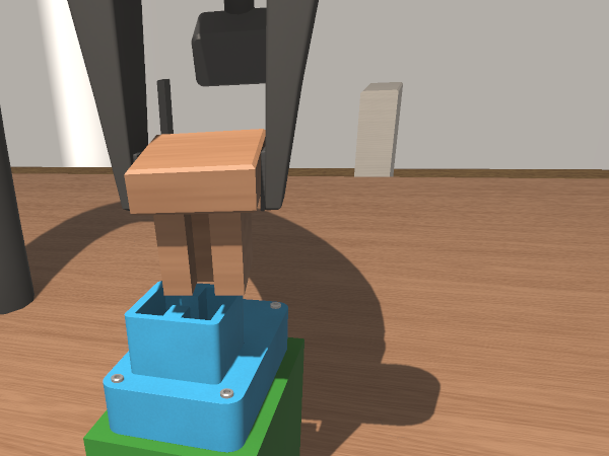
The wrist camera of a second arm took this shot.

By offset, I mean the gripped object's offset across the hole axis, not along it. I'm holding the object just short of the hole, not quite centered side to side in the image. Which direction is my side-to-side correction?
Leftward.
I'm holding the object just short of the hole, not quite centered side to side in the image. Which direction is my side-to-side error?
Rightward.
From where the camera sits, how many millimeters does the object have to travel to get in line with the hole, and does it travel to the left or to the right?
9.0 mm, to the left
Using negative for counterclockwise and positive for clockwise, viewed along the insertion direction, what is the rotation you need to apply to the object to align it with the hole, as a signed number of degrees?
+8°
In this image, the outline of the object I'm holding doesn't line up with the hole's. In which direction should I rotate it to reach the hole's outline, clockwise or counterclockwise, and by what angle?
Clockwise, 8°.
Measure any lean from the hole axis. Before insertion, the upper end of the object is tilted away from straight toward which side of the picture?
Left
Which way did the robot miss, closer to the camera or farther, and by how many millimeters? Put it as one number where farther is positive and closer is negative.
-3.7 mm
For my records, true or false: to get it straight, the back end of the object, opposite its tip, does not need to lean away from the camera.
False
